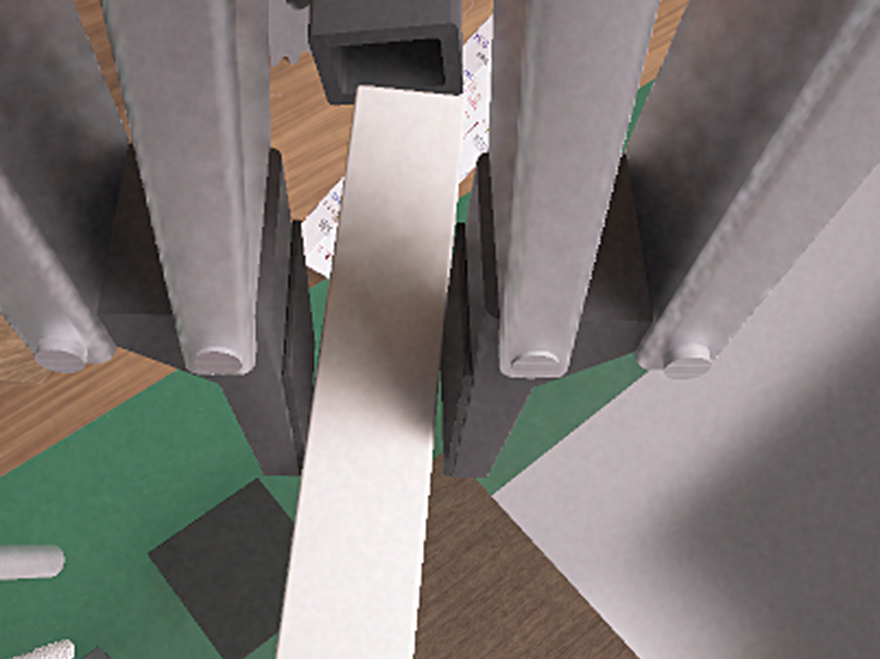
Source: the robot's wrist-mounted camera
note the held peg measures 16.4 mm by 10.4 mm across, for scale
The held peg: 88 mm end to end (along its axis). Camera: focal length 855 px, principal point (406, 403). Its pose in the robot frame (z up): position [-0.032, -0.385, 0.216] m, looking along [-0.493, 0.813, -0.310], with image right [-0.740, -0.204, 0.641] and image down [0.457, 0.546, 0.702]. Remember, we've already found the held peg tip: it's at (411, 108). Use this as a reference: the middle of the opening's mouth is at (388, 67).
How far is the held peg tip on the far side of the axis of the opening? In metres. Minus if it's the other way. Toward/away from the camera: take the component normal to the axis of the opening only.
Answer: 0.001

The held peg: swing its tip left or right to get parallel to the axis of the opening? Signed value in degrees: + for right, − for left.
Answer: -6

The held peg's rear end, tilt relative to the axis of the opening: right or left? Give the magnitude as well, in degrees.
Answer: Left, 6°

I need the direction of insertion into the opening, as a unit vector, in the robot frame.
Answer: [-0.59, -0.27, -0.76]

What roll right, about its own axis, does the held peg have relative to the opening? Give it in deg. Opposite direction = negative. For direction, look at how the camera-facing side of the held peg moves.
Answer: 9

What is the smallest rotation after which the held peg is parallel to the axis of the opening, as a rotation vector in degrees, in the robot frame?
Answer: [2, -5, 0]

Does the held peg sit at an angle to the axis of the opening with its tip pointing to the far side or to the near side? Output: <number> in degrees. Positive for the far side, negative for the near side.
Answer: 0

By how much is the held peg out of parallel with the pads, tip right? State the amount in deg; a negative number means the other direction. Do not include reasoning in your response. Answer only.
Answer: 6

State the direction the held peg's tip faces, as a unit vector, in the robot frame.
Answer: [-0.66, -0.30, -0.69]

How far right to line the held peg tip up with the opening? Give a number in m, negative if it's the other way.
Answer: -0.003

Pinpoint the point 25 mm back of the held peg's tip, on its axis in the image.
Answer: (393, 254)

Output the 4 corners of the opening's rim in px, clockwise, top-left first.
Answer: (327, 47), (440, 37), (446, 85), (342, 94)

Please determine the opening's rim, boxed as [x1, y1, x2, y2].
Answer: [327, 37, 446, 94]

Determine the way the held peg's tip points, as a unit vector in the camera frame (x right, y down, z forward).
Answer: [0.10, -0.95, 0.30]

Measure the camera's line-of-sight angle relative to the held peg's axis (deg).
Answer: 54°

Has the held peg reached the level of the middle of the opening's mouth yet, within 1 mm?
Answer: No

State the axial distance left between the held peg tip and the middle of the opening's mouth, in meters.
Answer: 0.007 m

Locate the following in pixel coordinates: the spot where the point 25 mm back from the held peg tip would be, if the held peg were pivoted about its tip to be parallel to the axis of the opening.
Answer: (411, 254)

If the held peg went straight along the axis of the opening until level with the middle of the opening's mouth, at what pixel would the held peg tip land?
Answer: (410, 70)
